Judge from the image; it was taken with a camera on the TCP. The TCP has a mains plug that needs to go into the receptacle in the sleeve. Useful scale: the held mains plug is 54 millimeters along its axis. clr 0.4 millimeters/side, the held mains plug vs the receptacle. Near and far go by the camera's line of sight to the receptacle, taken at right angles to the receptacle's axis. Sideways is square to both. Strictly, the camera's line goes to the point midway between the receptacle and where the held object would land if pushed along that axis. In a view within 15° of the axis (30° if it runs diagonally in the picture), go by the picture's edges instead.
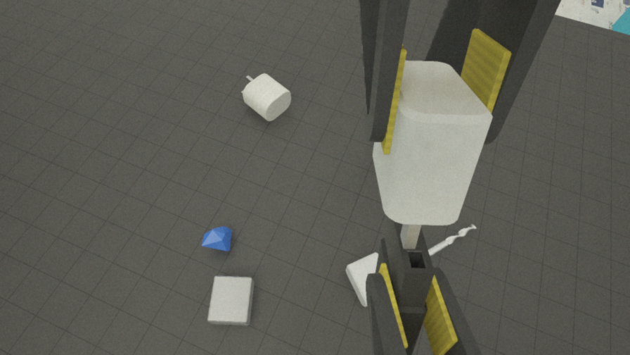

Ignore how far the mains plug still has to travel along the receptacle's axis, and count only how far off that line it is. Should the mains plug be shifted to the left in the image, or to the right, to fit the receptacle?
It should be shifted to the right.

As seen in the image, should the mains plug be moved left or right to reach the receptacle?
Right

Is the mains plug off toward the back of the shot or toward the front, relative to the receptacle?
Toward the back
